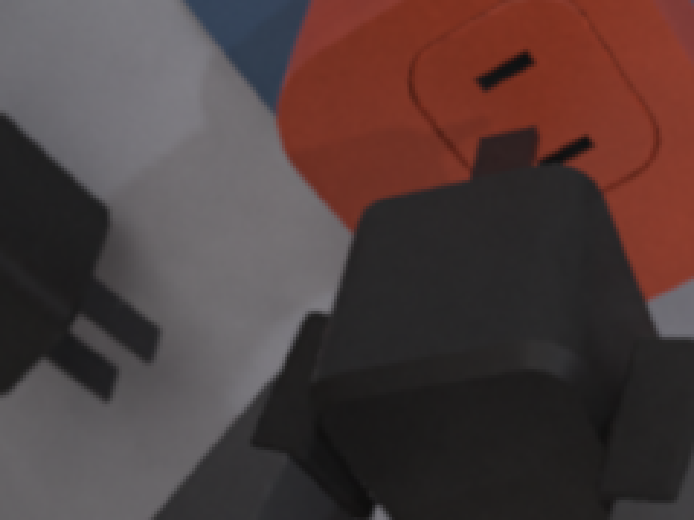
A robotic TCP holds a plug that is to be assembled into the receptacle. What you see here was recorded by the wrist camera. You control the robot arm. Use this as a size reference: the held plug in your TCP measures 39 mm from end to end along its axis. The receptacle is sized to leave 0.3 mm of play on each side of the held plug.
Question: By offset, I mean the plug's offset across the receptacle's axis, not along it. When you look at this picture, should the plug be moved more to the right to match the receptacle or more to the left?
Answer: right
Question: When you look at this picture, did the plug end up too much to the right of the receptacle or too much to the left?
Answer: left
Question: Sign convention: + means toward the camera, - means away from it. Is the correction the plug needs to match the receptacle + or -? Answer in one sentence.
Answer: The correction is +.
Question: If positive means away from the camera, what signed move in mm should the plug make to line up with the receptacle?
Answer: -3.4 mm
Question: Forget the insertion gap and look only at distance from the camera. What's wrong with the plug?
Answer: Too far from the camera.
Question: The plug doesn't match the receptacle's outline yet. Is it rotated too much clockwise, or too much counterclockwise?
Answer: It's rotated too much clockwise.
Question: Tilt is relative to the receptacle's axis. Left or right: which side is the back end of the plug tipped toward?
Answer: Left
